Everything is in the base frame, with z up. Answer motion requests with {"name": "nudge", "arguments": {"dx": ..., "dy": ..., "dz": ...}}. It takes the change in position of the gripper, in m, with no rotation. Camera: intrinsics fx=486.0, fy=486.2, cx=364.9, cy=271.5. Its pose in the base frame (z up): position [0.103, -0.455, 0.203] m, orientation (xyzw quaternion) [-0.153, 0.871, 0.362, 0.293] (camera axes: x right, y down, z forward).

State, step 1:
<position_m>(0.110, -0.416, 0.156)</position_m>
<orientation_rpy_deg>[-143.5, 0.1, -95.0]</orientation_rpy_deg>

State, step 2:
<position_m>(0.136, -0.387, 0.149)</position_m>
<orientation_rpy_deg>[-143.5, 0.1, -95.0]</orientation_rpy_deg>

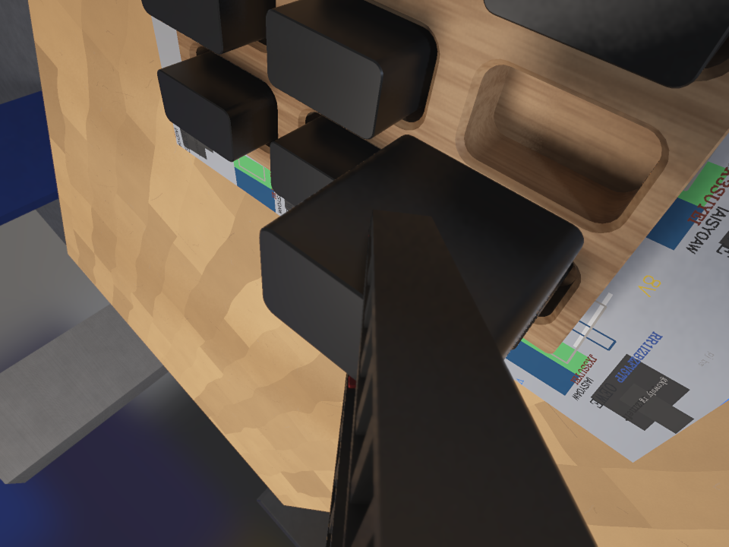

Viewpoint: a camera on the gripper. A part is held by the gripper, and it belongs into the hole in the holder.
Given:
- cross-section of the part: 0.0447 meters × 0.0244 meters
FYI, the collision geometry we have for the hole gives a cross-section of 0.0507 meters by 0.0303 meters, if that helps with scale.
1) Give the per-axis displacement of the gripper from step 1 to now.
(0.026, 0.029, -0.007)
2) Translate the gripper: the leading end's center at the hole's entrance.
{"name": "nudge", "arguments": {"dx": 0.000, "dy": 0.002, "dz": -0.043}}
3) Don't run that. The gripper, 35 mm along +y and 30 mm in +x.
{"name": "nudge", "arguments": {"dx": 0.030, "dy": 0.035, "dz": 0.000}}
